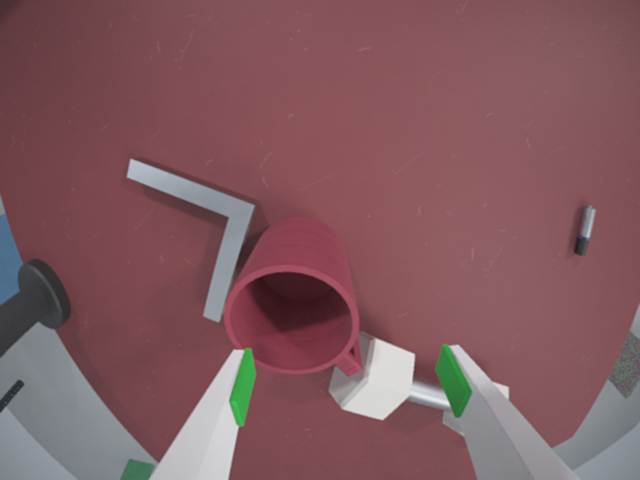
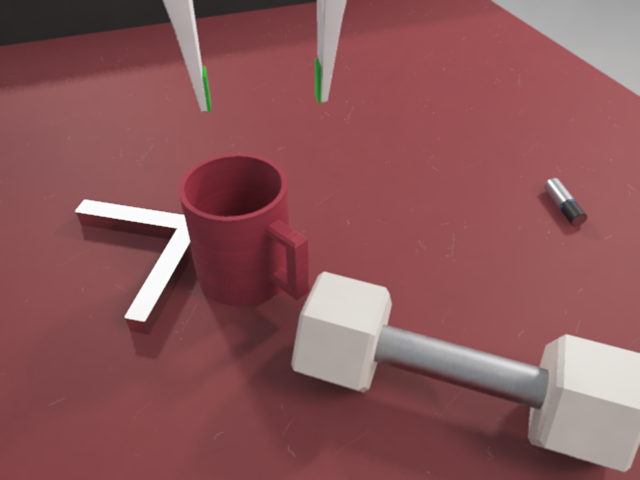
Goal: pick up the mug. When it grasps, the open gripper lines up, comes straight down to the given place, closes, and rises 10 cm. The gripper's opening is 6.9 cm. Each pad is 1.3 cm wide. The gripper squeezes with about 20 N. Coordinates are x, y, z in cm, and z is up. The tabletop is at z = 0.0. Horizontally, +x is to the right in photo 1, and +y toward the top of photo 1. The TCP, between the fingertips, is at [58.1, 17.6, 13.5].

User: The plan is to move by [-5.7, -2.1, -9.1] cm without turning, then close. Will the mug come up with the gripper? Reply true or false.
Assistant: true
